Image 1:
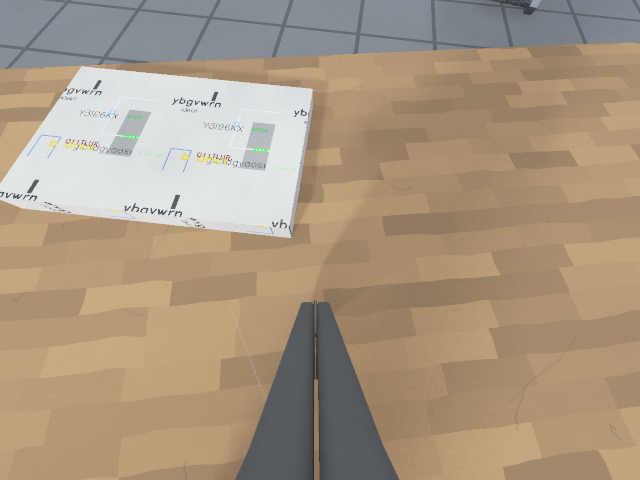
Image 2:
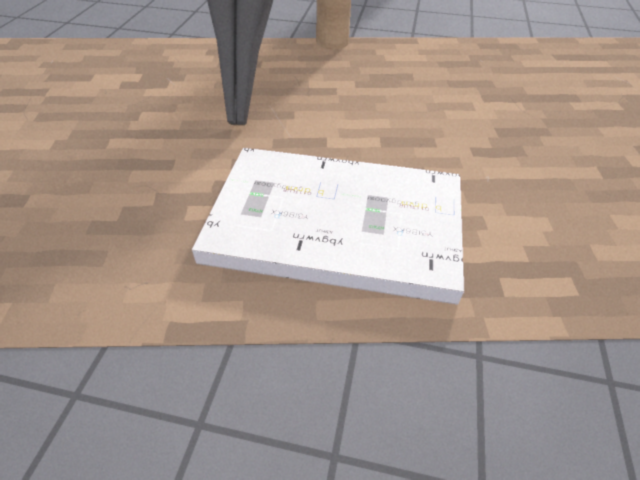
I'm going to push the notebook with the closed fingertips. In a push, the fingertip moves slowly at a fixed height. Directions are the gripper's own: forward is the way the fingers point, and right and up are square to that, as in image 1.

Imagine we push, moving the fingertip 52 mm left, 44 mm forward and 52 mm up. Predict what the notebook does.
It slides, and turns counterclockwise by about 15° (seen from above).
